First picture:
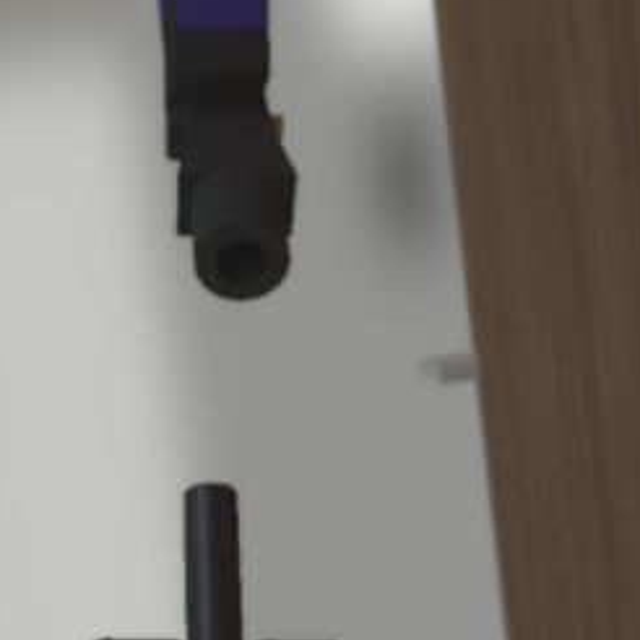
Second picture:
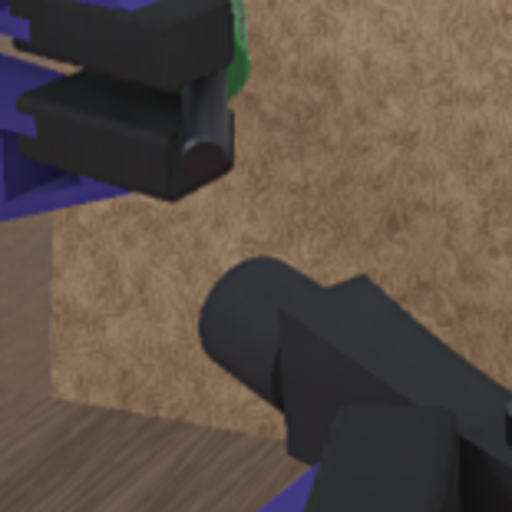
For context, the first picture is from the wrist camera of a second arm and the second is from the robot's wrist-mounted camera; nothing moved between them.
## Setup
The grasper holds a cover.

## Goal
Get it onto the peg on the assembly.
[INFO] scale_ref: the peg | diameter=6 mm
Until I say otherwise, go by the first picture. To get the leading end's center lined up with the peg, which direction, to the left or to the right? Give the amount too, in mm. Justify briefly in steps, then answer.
Leading end at x=242, y=263, peg at x=210, y=488
Gap along the axis ≈ 29.5 mm
Pushed straight on, it lands at x=252, y=497
Its miss has a component of 42.1 px to the right
Scale that way ≈ 9.01 px/mm
Offset = 42.1 / 9.01 = 4.7 mm
Answer: 4.7 mm left
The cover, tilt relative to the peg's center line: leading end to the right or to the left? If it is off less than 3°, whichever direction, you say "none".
none
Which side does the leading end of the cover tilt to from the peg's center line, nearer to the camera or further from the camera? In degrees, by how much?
29° nearer
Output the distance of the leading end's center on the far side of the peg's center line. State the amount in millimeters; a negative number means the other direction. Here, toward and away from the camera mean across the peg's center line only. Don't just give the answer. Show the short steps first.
The first picture: leading end at x=242, y=263, peg at x=210, y=488
The second picture: leading end at x=250, y=311, peg at x=205, y=161
Let g be the gap along the axis, d the offset away from the first picture's camera, and s the offset to the right in the first picture
s ≈ 4.7 mm
In the first picture it looks 27.3 mm out along the axis: 0.97 g - 0.26 d + 0.01 s = 27.3
In the second picture it looks 4.4 mm across the axis (right is positive): 1.0 d - 0.01 s = 4.4
Solving: g = 29.3 mm, d = 4.4 mm
Answer: 4.4
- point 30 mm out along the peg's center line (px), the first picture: x=203, y=243
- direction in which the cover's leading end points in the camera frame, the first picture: [0.05, 0.62, -0.78]
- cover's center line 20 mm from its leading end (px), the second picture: x=365, y=391
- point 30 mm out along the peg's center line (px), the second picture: x=205, y=273
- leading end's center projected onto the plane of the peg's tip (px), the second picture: x=243, y=197
